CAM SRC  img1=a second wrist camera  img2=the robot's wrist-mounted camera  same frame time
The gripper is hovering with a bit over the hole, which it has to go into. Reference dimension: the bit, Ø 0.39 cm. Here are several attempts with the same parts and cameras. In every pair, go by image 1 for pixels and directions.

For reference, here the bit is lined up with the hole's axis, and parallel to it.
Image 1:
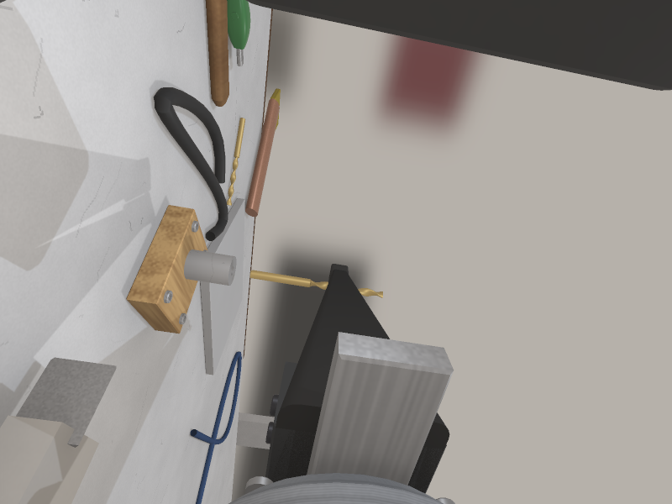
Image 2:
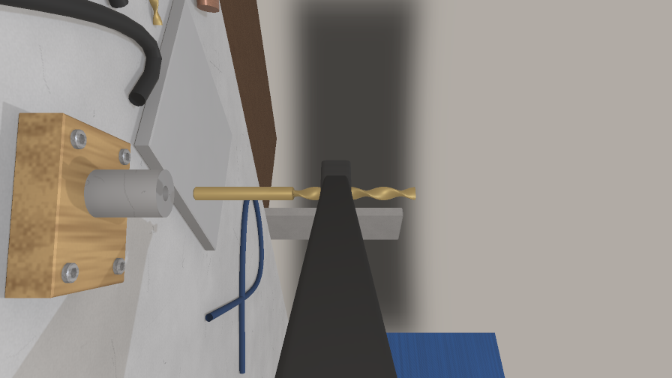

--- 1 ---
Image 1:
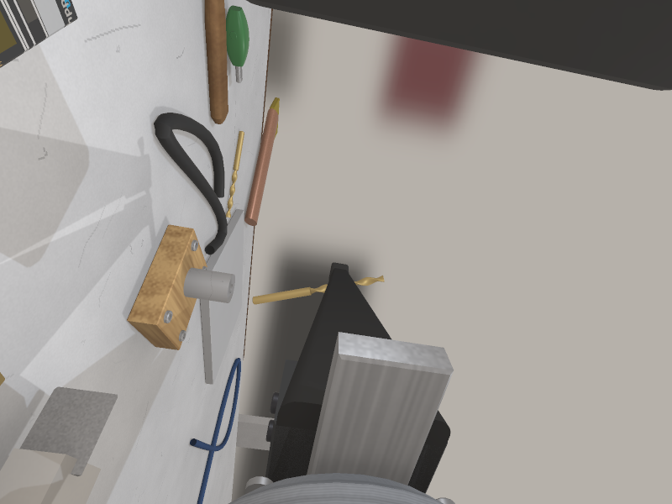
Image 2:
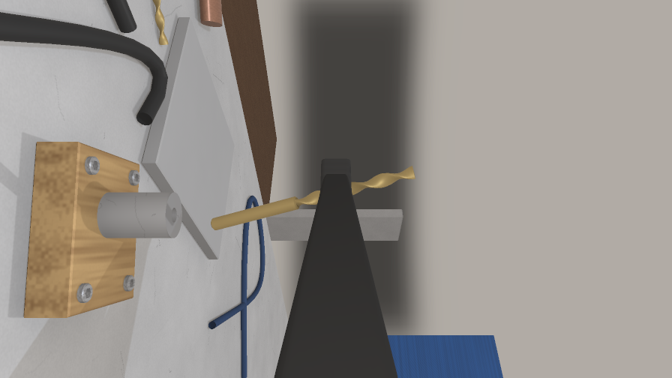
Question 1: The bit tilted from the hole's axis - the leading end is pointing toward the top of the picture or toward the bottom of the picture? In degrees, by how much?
down, 18°
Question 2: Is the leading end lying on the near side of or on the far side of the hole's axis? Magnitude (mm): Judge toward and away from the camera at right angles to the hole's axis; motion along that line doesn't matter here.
far side, 3 mm
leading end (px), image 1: (253, 300)
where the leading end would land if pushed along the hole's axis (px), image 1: (230, 297)
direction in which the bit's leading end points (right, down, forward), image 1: [-0.98, 0.17, 0.06]
